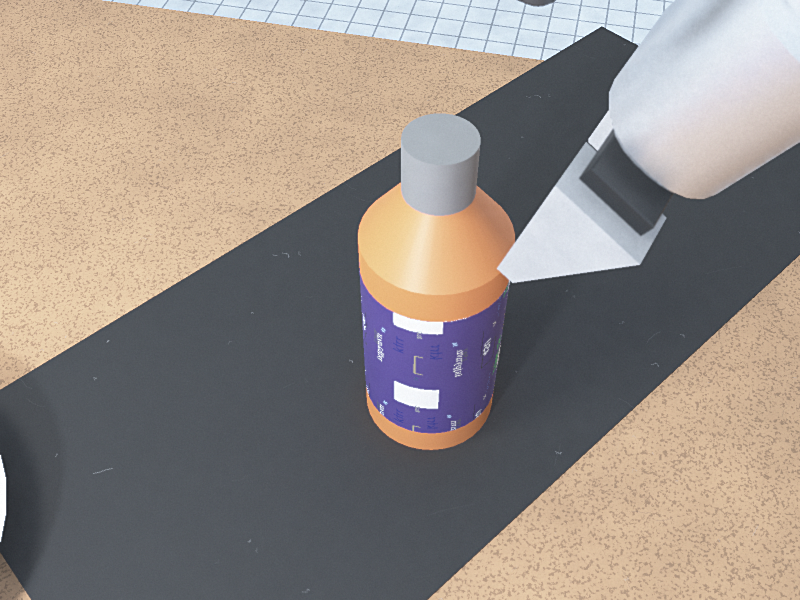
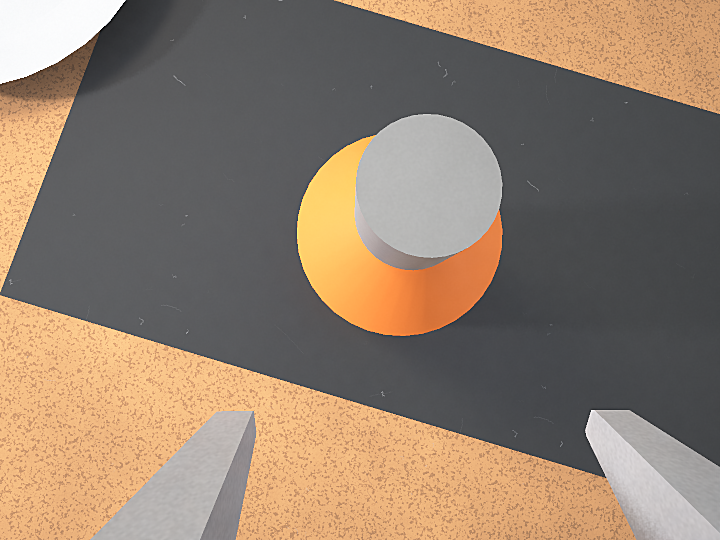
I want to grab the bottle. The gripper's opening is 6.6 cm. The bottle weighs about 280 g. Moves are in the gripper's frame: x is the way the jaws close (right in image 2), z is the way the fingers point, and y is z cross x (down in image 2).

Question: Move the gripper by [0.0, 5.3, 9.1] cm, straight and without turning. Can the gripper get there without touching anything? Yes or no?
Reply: No

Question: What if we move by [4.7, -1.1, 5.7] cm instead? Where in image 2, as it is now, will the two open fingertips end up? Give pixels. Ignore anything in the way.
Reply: [444, 257] and [656, 258]

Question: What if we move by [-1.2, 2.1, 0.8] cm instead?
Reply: [219, 465] and [502, 464]

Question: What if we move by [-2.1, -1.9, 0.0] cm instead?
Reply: [125, 338] and [496, 338]
